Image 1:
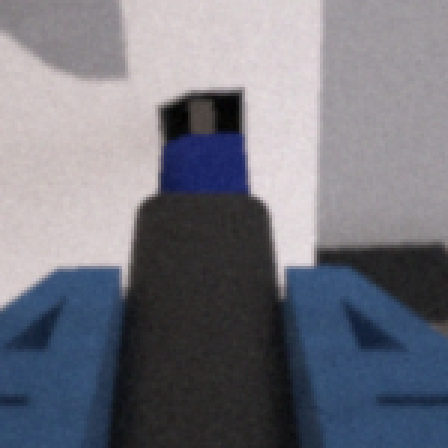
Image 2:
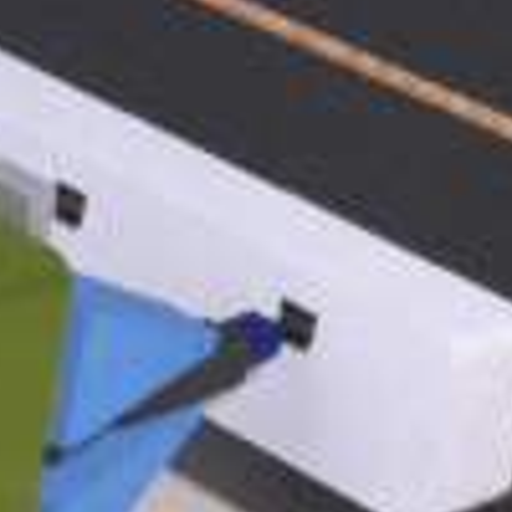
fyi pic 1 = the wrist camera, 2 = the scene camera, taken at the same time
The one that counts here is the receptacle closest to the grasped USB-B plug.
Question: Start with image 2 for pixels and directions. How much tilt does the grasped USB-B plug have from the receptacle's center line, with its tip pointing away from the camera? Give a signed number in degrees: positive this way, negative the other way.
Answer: 2

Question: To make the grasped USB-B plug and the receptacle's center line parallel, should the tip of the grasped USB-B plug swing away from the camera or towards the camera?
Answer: Towards

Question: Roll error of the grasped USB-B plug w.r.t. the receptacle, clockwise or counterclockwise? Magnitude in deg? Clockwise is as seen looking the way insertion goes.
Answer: Clockwise, 3°

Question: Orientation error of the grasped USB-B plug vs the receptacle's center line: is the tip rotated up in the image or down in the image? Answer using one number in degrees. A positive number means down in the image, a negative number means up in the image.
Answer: -2
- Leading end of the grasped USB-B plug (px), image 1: (203, 171)
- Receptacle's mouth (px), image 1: (202, 133)
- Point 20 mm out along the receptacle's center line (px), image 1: (205, 251)
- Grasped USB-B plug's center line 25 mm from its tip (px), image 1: (203, 387)
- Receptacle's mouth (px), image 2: (296, 326)
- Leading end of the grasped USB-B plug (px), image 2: (267, 335)
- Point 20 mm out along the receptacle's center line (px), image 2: (221, 349)
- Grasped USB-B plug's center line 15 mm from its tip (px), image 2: (213, 355)
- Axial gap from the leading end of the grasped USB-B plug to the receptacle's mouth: 7.8 mm
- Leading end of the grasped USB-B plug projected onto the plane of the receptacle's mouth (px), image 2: (295, 326)
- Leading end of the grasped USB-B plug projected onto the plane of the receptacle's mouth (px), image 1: (202, 132)
